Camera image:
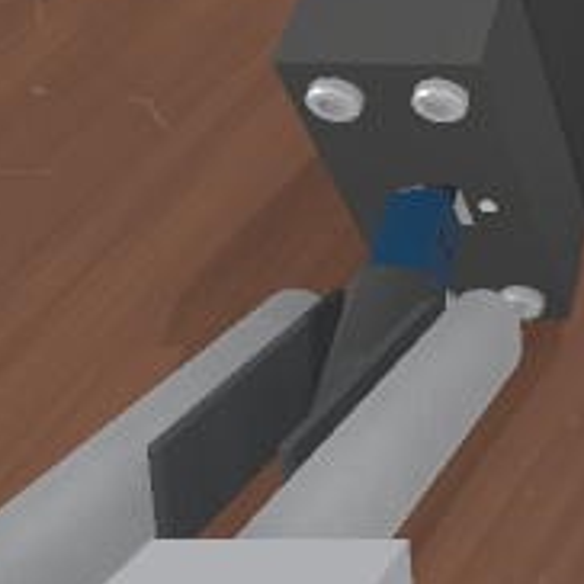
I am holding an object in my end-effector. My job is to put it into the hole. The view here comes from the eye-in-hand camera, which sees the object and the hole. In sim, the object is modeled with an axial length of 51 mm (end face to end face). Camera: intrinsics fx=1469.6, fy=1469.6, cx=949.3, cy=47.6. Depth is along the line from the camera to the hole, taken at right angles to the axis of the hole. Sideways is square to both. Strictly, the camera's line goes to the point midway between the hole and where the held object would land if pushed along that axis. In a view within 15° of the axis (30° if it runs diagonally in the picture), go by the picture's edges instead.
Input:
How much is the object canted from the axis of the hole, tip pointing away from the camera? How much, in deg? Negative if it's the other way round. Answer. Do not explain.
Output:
0
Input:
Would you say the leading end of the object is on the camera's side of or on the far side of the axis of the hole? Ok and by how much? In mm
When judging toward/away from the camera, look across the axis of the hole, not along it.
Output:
far side, 0.8 mm
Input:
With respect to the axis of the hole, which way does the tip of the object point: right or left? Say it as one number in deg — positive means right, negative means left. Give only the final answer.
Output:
0
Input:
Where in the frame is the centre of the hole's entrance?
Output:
[435, 204]
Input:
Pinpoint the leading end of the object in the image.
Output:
[425, 207]
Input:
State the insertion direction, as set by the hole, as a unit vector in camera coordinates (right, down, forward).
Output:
[0.00, -0.75, 0.66]
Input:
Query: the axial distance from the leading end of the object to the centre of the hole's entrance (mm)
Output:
0.2 mm
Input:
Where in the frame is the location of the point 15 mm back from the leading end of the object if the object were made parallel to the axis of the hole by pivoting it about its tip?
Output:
[395, 313]
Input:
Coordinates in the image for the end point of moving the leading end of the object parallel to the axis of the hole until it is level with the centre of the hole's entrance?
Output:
[426, 206]
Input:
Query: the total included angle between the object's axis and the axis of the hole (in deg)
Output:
0°
